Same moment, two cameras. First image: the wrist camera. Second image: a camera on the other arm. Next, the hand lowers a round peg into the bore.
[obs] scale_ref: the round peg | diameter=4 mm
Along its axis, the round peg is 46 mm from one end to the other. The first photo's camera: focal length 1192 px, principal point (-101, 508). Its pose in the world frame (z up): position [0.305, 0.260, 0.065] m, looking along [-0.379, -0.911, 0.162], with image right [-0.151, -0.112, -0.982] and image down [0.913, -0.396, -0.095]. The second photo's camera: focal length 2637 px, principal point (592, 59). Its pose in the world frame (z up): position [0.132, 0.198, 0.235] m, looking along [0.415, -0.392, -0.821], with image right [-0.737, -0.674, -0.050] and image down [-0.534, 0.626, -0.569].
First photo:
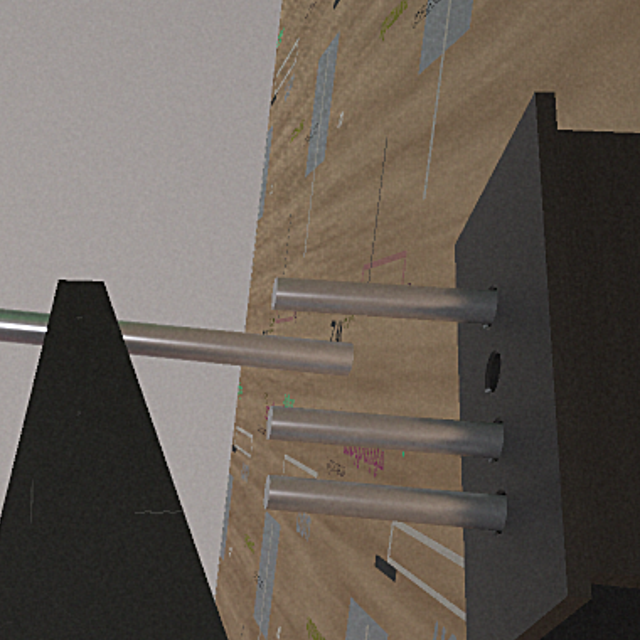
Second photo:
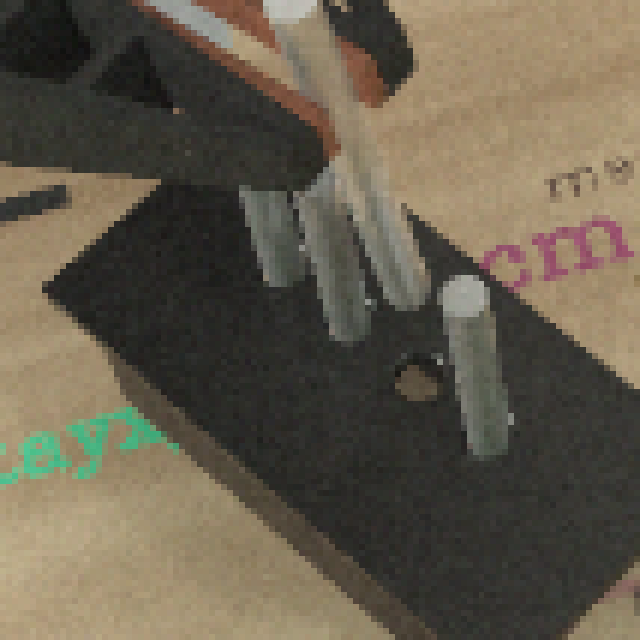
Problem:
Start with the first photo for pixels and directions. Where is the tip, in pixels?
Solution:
(348, 359)

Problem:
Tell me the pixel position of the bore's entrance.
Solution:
(492, 372)

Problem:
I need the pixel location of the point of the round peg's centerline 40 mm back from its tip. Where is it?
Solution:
(13, 326)

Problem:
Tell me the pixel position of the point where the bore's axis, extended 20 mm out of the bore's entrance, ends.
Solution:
(314, 359)

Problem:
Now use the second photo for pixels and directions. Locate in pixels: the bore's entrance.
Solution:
(418, 375)

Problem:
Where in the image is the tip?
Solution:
(407, 288)

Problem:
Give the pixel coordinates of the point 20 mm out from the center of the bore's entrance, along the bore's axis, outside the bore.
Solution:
(394, 265)

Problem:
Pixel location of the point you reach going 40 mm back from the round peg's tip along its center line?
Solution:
(308, 44)

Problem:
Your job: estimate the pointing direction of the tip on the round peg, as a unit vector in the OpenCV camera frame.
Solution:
[0.12, 0.52, 0.84]

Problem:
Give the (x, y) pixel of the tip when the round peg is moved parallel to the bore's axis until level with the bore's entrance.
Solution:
(426, 375)

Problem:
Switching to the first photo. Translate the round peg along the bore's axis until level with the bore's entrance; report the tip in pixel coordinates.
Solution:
(491, 370)

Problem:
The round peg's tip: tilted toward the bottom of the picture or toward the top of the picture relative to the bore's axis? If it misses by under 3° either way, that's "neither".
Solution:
neither

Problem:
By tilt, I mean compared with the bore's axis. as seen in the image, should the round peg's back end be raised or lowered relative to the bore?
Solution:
it should be lowered.

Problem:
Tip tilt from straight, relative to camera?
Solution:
5° away from the camera.

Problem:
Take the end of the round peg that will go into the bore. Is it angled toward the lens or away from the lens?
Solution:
Away from the lens

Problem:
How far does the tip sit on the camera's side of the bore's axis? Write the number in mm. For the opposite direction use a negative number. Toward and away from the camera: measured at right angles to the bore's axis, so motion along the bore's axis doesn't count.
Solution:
-1

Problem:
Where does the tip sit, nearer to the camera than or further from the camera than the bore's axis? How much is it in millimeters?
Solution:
Further, 1 mm
